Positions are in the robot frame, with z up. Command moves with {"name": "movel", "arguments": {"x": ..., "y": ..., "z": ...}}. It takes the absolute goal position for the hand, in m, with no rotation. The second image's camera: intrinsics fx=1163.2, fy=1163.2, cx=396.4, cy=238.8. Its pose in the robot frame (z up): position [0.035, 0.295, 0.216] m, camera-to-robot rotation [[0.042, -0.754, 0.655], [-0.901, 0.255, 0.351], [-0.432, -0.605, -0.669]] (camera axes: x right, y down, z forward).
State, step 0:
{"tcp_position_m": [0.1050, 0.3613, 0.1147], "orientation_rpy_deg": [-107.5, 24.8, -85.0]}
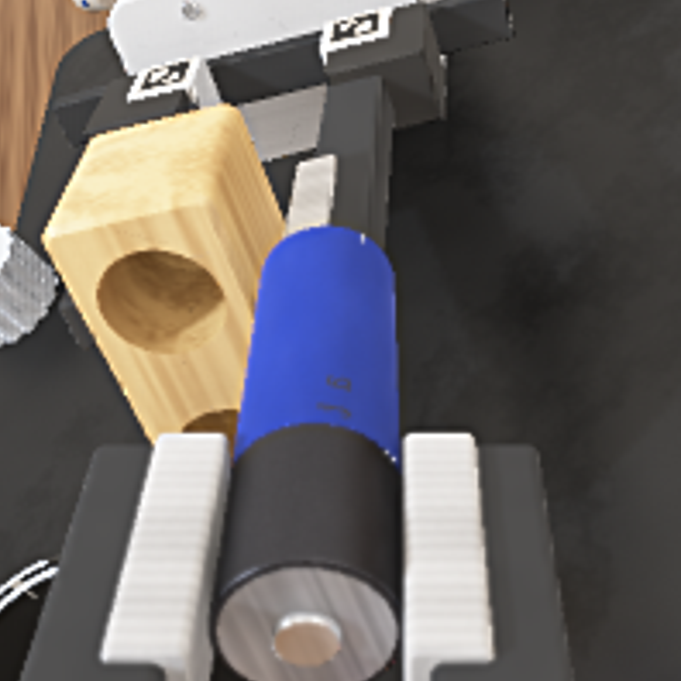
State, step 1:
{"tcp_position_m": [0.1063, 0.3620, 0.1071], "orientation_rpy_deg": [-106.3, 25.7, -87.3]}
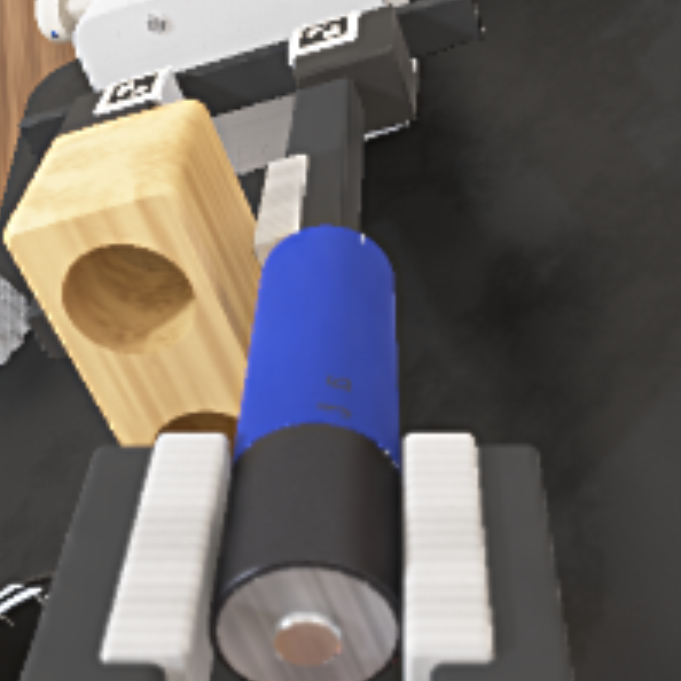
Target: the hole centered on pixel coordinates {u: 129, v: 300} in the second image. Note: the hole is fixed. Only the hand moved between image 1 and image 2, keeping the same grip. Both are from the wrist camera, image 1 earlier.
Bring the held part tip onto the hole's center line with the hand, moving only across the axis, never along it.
{"name": "movel", "arguments": {"x": 0.1035, "y": 0.3930, "z": 0.1169}}
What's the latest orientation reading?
[-106.3, 25.7, -87.3]
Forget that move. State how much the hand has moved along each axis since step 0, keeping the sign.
[0.0013, 0.0007, -0.0076]
